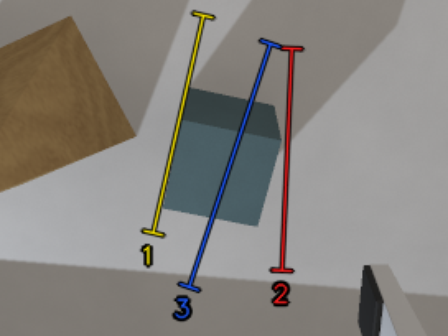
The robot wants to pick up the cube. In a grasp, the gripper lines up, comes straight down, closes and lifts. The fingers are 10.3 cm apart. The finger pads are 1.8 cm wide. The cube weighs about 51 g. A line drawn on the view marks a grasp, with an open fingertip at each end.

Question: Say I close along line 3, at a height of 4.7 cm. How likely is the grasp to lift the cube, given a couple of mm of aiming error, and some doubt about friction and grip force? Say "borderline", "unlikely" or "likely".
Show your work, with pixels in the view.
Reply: Open fingertips: (189, 287) and (270, 43)
Way in: clear.
Between the pads: nothing. They close 0.9 cm short of it.
Answer: unlikely
